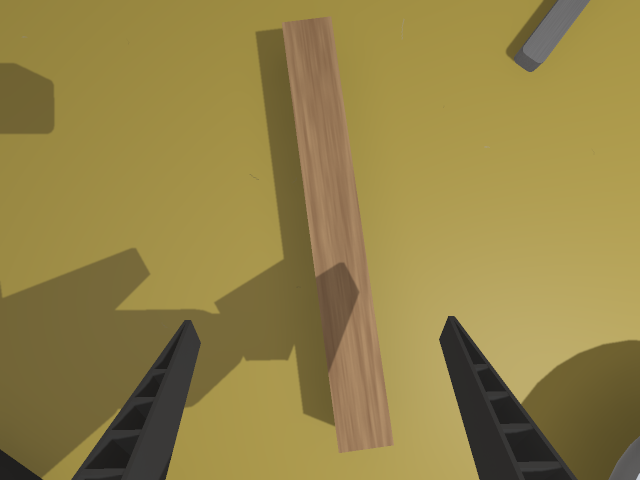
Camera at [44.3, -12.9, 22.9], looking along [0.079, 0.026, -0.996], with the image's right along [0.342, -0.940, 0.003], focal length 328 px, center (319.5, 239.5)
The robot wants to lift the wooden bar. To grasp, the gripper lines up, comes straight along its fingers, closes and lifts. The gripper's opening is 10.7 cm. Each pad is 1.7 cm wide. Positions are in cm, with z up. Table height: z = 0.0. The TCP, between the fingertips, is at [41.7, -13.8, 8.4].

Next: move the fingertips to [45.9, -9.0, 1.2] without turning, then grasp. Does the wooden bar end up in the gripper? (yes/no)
no

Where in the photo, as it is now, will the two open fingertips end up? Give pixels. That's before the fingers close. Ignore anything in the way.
[193, 225] and [353, 223]

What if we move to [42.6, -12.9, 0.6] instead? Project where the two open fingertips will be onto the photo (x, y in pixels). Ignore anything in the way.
[231, 292] and [390, 290]

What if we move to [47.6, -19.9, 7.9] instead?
[372, 253] and [606, 250]
